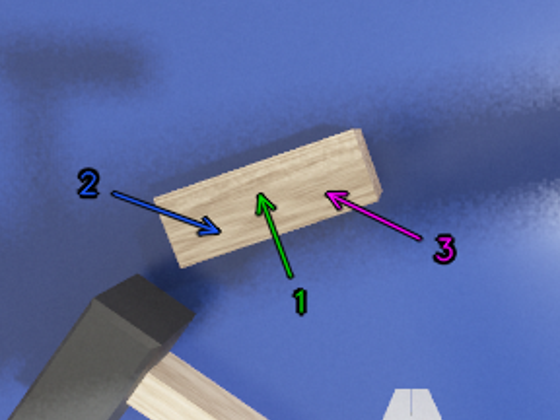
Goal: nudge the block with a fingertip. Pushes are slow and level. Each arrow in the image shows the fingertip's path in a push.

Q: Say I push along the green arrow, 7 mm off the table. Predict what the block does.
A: It slides, and turns clockwise by about 25° (seen from above).
